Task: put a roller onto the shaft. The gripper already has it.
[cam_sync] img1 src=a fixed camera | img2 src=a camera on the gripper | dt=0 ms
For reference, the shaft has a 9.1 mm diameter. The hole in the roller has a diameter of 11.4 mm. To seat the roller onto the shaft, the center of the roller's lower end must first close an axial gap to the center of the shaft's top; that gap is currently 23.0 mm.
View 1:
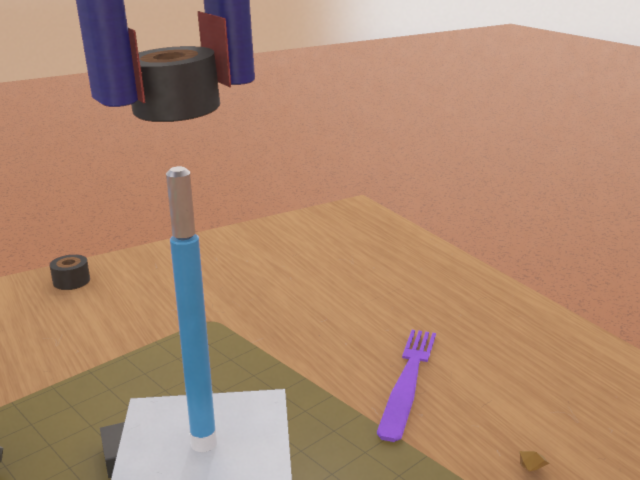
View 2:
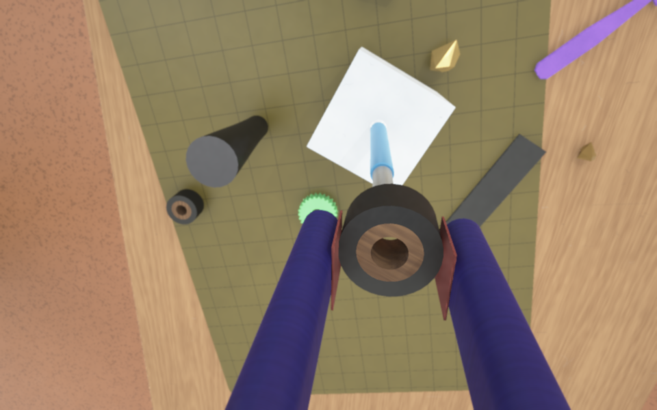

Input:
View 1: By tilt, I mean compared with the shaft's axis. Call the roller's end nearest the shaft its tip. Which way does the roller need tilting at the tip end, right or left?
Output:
Left

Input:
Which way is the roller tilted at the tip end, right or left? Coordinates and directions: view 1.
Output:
Right

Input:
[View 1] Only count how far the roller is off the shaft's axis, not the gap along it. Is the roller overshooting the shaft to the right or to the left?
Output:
right

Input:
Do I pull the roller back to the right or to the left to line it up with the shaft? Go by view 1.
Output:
left
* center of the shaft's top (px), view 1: [177, 169]
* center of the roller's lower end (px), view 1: [177, 109]
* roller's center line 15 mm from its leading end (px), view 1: [171, 68]
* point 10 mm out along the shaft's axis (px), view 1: [175, 143]
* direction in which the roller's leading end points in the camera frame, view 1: [0.06, 0.90, 0.44]
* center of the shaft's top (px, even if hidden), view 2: [384, 196]
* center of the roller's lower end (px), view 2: [390, 225]
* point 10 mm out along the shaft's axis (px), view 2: [384, 206]
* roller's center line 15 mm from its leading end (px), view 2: [389, 246]
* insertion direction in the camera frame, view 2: [0.10, -0.40, 0.91]
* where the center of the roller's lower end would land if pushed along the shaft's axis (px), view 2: [387, 200]
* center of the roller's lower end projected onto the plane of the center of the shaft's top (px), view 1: [182, 169]
